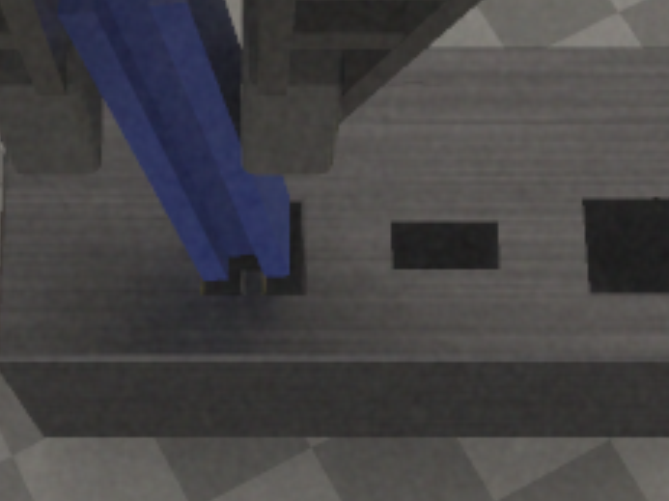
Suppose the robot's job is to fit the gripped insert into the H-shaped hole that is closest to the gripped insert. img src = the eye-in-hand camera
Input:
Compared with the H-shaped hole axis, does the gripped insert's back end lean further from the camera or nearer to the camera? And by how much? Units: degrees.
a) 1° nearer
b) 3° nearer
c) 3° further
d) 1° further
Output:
c
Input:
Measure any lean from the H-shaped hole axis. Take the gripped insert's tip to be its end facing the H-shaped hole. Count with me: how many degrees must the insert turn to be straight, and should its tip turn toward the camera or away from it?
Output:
3 degrees, away from the camera.
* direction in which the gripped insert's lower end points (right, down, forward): [0.18, 0.31, 0.93]
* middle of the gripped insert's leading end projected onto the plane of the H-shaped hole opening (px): [246, 245]
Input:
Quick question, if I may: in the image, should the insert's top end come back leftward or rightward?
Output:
It should come back 10° rightward.
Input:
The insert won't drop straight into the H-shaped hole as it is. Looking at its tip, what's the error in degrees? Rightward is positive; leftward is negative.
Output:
+10°
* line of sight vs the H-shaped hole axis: 21°
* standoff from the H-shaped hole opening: 2 mm
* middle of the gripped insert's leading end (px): [246, 237]
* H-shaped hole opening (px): [253, 245]
